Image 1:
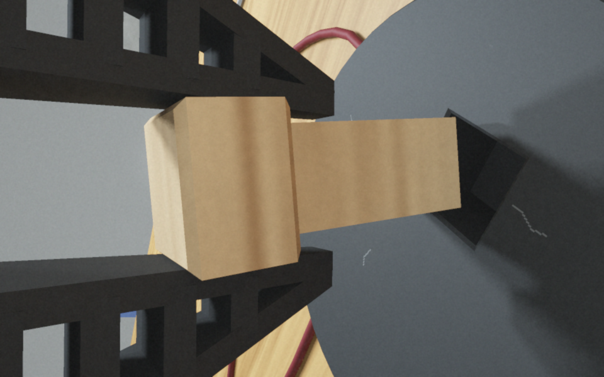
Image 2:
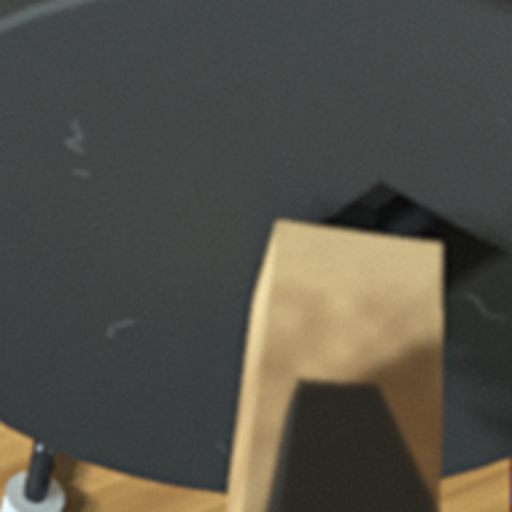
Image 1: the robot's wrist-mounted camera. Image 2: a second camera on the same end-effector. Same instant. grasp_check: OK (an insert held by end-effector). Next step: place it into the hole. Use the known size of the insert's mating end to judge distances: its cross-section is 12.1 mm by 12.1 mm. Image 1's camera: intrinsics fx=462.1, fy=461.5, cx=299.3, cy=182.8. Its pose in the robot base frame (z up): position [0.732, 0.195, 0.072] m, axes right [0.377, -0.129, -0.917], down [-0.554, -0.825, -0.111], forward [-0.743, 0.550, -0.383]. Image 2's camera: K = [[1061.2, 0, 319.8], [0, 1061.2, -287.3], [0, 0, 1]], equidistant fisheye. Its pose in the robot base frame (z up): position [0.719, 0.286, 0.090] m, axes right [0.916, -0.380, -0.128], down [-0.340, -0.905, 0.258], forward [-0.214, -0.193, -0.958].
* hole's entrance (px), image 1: [460, 177]
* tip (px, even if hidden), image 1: [427, 163]
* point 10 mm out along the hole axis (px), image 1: [410, 176]
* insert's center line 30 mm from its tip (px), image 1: [234, 182]
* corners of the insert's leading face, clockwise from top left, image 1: [399, 128], [455, 120], [460, 204], [404, 200]
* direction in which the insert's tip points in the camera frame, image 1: [0.88, -0.09, 0.47]
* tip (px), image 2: [343, 270]
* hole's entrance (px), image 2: [382, 263]
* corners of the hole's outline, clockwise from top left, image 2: [261, 267], [381, 185], [503, 254], [383, 328]
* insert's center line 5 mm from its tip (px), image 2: [340, 324]
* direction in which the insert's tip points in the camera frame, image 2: [0.07, -0.46, 0.88]
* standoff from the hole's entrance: 3 mm
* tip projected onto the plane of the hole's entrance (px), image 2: [342, 244]
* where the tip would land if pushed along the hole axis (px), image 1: [440, 164]
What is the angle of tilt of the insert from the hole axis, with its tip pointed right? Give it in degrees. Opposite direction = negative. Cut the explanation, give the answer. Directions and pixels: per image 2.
5
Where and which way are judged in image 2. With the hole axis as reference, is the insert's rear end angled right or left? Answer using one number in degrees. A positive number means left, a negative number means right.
5
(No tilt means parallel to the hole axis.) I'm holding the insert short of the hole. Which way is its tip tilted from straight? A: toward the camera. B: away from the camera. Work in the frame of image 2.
A
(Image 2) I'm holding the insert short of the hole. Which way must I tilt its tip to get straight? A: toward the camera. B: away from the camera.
B
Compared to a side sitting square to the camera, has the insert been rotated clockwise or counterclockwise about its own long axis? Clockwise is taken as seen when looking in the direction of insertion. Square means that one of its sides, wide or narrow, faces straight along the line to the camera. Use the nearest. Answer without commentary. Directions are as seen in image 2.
clockwise
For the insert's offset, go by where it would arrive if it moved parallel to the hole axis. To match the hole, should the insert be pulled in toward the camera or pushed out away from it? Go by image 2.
Pushed out
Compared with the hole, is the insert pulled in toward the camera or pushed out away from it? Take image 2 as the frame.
Pulled in
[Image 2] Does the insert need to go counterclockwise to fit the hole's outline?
No
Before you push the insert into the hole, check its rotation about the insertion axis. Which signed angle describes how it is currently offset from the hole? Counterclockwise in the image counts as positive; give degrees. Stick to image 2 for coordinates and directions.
+32°
